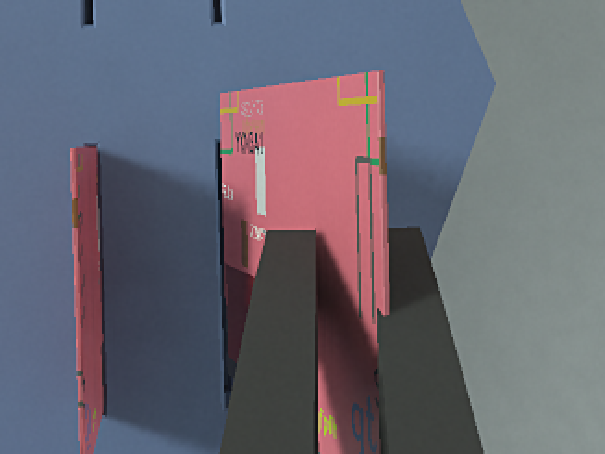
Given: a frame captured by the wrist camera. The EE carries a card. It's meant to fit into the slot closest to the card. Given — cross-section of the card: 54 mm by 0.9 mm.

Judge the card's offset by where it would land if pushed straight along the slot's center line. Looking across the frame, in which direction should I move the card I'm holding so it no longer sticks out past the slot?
To the right.
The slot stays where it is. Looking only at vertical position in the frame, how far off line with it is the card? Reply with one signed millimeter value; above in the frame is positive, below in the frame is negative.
+9.7 mm
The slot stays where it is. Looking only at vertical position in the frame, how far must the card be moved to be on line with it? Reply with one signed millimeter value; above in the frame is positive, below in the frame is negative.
-9.7 mm
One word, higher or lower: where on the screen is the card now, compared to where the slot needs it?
higher
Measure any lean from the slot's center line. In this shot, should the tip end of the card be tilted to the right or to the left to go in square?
It should be tilted to the right.
